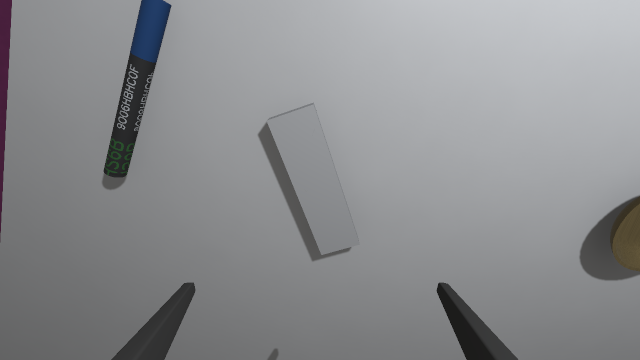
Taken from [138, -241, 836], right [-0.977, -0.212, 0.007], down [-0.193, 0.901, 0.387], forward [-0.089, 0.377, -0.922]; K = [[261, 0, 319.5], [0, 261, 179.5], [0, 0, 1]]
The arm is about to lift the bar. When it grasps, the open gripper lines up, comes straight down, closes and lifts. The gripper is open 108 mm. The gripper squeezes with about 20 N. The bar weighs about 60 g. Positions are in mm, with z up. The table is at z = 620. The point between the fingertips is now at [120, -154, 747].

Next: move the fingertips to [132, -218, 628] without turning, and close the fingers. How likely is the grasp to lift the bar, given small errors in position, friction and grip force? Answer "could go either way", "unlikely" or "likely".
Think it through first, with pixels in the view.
Open fingertips: [249, 103] and [389, 104]
Their height above the table: 8 mm
Way in: clear.
The fingers overlap it by 5 mm from their tips.
They meet a corner or a slope.
That's too steep for friction to hold.
Answer: unlikely

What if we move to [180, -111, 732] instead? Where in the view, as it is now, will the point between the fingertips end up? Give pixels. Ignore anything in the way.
[191, 308]

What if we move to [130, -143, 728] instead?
[293, 271]
